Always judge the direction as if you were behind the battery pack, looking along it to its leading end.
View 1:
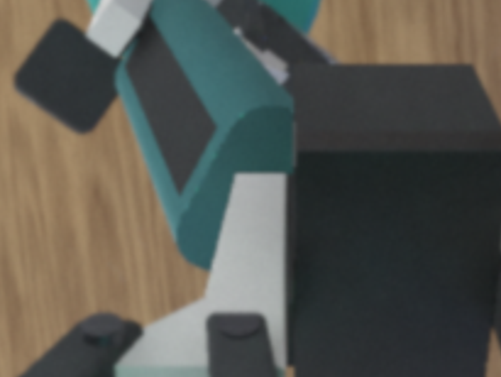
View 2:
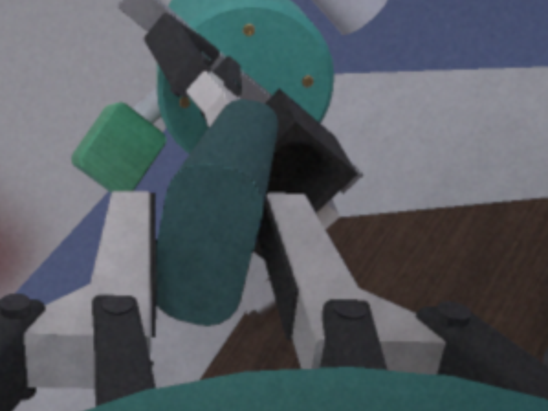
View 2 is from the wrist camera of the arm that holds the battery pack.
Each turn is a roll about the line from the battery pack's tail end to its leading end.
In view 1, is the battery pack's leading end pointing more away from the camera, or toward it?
Toward
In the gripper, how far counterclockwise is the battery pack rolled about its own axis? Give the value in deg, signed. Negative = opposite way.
-9
